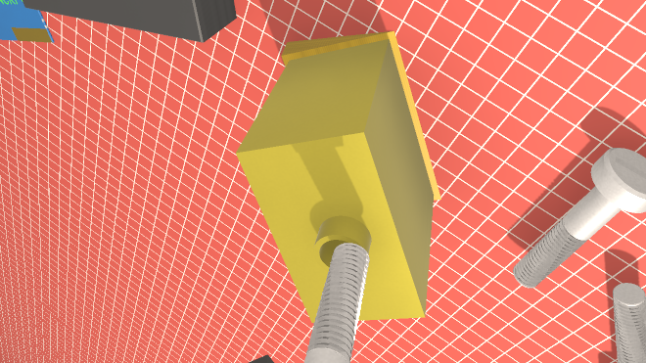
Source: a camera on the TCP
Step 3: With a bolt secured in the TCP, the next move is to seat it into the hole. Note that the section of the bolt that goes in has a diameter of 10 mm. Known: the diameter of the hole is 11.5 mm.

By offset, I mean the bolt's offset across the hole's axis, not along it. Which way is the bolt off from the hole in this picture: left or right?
right
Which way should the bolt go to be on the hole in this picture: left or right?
left
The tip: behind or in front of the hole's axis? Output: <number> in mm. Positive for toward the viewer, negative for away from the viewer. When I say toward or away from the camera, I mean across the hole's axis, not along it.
4
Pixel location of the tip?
[351, 255]
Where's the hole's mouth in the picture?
[340, 255]
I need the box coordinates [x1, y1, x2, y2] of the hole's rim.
[319, 239, 360, 271]
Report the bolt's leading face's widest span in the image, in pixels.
37
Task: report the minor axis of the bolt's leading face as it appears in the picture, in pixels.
26
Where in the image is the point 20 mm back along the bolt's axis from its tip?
[337, 316]
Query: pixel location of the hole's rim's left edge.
[319, 250]
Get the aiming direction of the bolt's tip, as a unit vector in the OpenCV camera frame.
[0.21, -0.50, 0.84]
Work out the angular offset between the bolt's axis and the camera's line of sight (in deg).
45
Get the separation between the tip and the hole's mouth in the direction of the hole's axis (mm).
2
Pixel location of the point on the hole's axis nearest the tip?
[338, 262]
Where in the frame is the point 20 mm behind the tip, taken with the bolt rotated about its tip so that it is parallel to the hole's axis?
[337, 316]
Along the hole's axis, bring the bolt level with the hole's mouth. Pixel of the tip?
[352, 249]
